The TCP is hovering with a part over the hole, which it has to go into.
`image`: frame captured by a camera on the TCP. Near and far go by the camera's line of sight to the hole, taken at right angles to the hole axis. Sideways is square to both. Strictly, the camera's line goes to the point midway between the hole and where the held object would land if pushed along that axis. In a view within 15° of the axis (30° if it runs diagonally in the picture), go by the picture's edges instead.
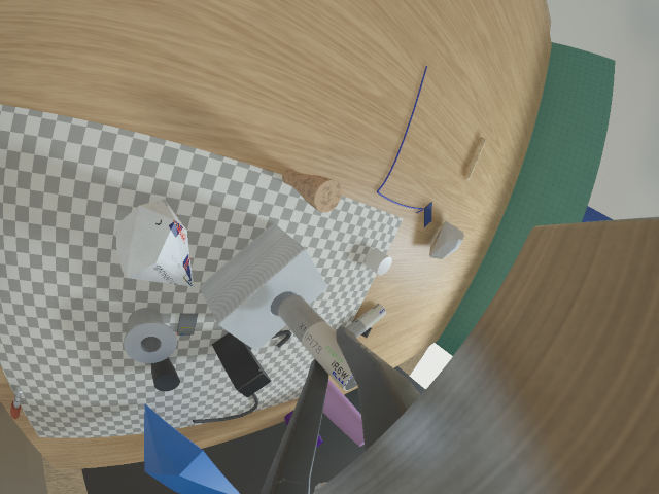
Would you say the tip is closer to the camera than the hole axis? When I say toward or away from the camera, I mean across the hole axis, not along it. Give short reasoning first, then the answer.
Tip at (290,306), hole at (284,304)
Gap along the axis ≈ 9.8 mm
Pushed straight in, it lands at (283,298)
Its miss has a component of 4.8 px closer to the camera
Scale that way ≈ 0.88 px/mm
Offset = 4.8 / 0.88 = 5.5 mm
Final answer: Yes
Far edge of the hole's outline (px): (290,311)
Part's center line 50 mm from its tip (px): (335,355)
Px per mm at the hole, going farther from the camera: 0.9
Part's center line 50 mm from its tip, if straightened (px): (336,355)
